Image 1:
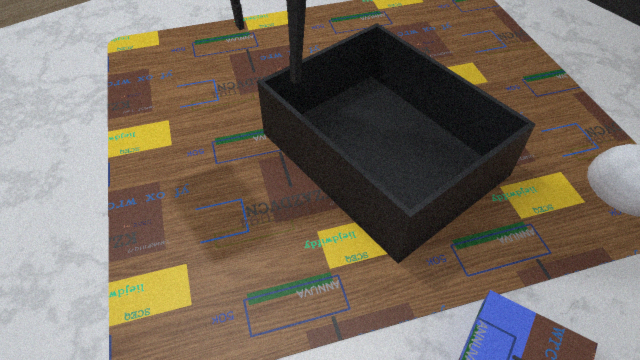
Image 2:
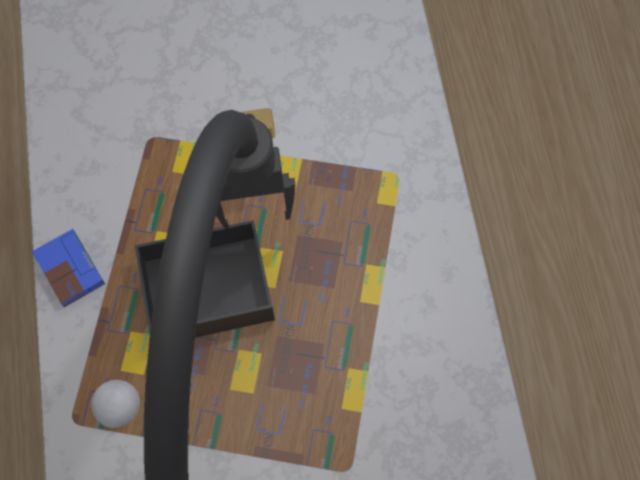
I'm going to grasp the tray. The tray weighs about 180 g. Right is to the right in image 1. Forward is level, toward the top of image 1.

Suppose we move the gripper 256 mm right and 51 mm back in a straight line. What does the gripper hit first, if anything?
Nothing
